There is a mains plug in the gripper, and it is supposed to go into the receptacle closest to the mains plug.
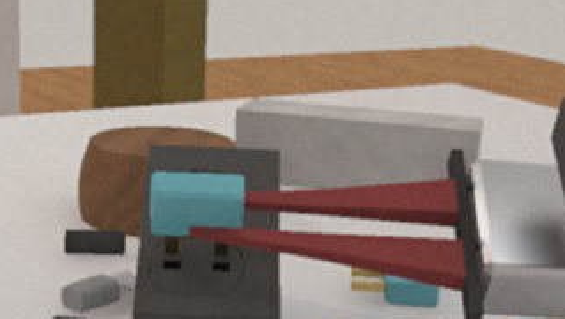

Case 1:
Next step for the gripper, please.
Shift the mains plug 7.3 mm towards the camera. Then push it straight in.
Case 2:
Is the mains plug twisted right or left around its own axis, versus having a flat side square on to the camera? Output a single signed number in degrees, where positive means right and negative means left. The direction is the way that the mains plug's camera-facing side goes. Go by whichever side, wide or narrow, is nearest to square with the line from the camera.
-1.9
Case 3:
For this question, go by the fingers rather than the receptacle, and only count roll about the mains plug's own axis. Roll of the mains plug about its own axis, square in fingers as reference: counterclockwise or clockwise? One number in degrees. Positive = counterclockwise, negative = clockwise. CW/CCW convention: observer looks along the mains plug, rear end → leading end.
1.0
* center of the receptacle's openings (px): (196, 265)
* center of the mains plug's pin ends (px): (196, 252)
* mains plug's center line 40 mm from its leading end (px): (197, 192)
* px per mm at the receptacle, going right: 2.2
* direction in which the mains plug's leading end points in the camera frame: [-0.05, 0.67, 0.74]
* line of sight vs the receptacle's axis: 39.6 degrees
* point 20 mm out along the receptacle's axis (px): (196, 236)
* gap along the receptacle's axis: 0.2 mm
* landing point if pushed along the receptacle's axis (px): (196, 253)
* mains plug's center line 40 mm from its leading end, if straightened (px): (197, 192)
